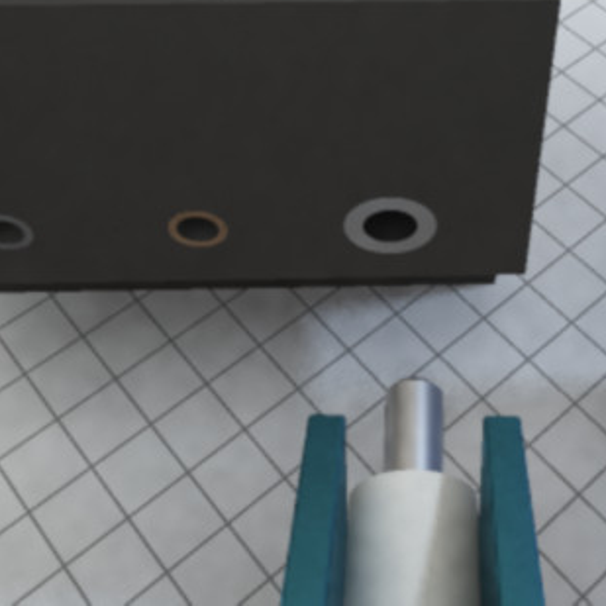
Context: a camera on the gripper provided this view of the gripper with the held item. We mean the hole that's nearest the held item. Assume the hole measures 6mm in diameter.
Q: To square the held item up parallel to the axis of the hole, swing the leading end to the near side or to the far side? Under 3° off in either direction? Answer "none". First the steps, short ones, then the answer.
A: Leading end at (414, 387)
10 mm back along its center line: (413, 489)
If it were straight, that would be at (416, 490)
The difference has a component of 1.5 px to the near side
At about 4.81 px/mm, that's 1.5 / 4.81 = 0.3 mm
Its rear end leans asin(0.3 / 10) = 2° that way, so its leading end points to the far side
Answer: none
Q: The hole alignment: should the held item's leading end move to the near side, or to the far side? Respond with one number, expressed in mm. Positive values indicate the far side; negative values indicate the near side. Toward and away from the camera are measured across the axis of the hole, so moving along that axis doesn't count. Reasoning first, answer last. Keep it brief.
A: Leading end at (414, 387), hole at (390, 226)
Gap along the axis ≈ 20.1 mm
Pushed straight in, it lands at (410, 216)
Its miss has a component of 9.2 px to the near side
Scale that way ≈ 5.57 px/mm
Offset = 9.2 / 5.57 = 1.7 mm
Answer: 1.7
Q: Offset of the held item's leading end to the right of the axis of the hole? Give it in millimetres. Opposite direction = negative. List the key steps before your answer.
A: Leading end at (414, 387), hole at (390, 226)
Gap along the axis ≈ 20.1 mm
Pushed straight in, it lands at (410, 216)
Its miss has a component of 20.8 px right
Scale that way ≈ 9.28 px/mm
Offset = 20.8 / 9.28 = 2.2 mm
Answer: 2.2
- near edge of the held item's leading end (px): (414, 376)
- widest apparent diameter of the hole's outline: 55 px
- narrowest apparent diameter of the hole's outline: 33 px
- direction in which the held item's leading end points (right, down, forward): [0.00, -0.70, 0.71]
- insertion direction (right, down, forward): [-0.03, -0.72, 0.69]
